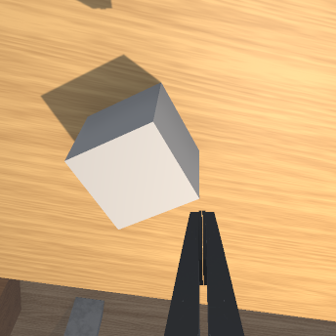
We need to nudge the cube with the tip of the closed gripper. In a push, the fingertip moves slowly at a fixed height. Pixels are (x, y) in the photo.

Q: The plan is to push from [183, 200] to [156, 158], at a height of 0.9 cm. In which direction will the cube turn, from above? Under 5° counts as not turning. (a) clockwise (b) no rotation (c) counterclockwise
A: b
